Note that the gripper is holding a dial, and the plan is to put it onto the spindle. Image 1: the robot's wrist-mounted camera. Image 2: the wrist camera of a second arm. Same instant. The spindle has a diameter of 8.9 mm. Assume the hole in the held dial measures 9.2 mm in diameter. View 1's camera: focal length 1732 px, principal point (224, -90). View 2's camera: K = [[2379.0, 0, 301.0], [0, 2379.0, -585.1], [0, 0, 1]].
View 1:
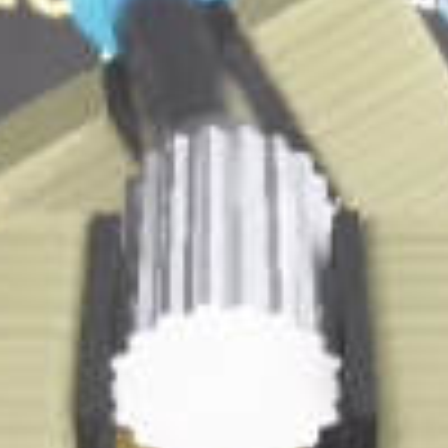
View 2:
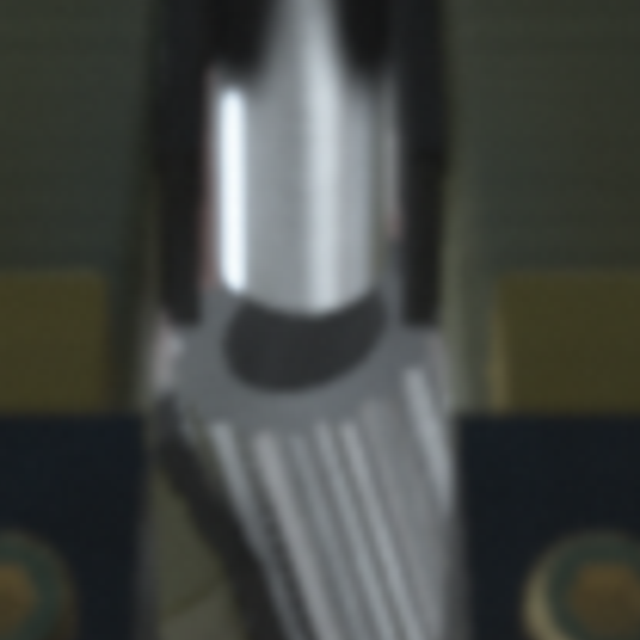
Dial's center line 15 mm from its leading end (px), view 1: (226, 363)
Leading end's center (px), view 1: (225, 207)
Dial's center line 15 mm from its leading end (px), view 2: (371, 536)
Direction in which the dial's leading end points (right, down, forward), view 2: [-0.25, -0.90, -0.35]
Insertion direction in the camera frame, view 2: [-0.01, -0.90, -0.43]
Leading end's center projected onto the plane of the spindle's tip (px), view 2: (303, 245)

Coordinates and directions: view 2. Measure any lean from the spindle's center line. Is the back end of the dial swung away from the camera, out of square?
No

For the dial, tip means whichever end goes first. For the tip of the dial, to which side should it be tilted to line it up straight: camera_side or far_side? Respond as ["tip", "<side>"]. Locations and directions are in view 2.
["tip", "camera_side"]
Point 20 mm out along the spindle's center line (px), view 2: (306, 512)
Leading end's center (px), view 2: (304, 329)
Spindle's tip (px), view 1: (211, 166)
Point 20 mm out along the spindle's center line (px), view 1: (264, 318)

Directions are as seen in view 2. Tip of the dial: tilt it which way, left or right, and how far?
14° to the right

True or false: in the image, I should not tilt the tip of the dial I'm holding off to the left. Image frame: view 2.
True
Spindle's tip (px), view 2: (303, 245)
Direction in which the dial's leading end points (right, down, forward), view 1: [0.00, -0.53, 0.85]
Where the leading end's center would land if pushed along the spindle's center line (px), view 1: (211, 166)
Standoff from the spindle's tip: 6.0 mm
